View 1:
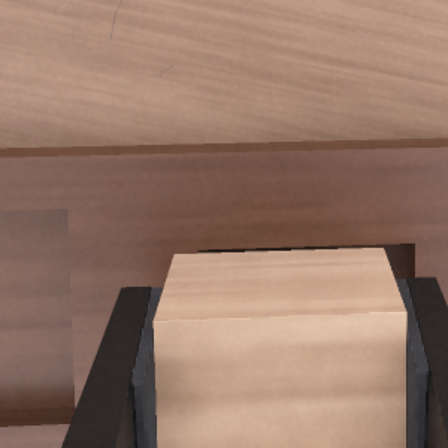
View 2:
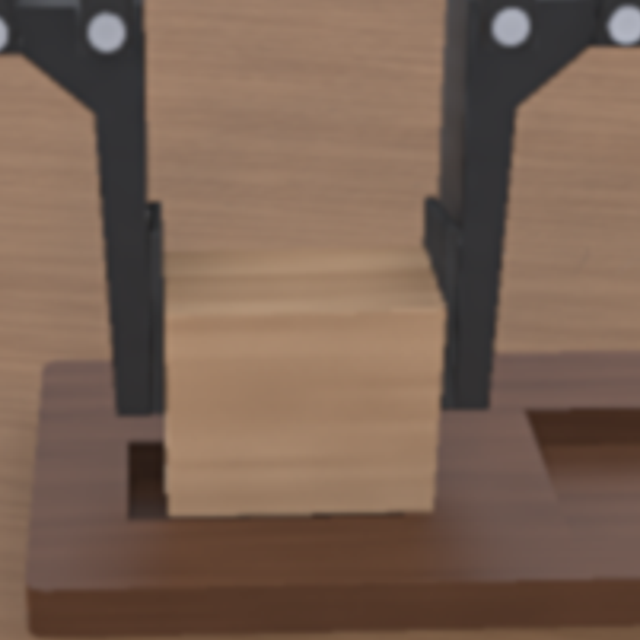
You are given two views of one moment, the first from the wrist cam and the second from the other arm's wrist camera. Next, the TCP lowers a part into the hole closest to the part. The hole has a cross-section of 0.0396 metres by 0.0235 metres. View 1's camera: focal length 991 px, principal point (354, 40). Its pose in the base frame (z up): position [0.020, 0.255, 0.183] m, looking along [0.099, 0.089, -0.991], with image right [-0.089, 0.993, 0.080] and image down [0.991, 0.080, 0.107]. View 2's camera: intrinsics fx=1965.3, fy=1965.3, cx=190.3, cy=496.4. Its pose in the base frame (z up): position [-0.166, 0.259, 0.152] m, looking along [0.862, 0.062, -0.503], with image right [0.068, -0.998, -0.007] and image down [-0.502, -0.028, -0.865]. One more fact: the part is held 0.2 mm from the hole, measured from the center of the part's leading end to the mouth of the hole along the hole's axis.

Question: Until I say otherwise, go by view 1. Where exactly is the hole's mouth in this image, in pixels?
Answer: (308, 309)
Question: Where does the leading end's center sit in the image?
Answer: (280, 308)
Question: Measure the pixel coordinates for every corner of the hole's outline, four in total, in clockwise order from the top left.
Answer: (197, 250), (415, 243), (415, 366), (200, 375)
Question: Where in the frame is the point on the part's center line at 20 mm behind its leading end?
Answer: (281, 354)
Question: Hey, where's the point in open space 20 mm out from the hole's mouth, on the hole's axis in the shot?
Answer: (312, 355)
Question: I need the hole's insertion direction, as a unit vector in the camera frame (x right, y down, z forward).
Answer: [-0.08, -0.11, 0.99]
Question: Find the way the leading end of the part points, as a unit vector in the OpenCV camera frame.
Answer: [-0.08, -0.10, 0.99]
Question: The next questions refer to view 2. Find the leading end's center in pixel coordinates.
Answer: (295, 476)
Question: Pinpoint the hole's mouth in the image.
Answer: (261, 477)
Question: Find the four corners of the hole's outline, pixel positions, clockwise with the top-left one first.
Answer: (127, 441), (385, 436), (404, 515), (127, 520)
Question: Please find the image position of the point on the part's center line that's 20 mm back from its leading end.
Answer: (298, 354)
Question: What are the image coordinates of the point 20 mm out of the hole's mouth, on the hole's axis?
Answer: (262, 355)
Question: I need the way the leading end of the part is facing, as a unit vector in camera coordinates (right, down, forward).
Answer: [0.01, 0.86, 0.51]
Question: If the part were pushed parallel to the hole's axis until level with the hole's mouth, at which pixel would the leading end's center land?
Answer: (295, 477)
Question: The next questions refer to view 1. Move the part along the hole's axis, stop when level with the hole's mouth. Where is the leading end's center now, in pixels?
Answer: (280, 308)
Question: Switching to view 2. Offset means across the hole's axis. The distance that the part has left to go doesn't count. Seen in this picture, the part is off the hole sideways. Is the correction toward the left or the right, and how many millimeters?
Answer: Toward the left, 5 mm
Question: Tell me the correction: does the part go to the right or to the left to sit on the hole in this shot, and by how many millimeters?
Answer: To the left, 5 millimeters
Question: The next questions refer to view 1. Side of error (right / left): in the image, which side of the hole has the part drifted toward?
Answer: Left
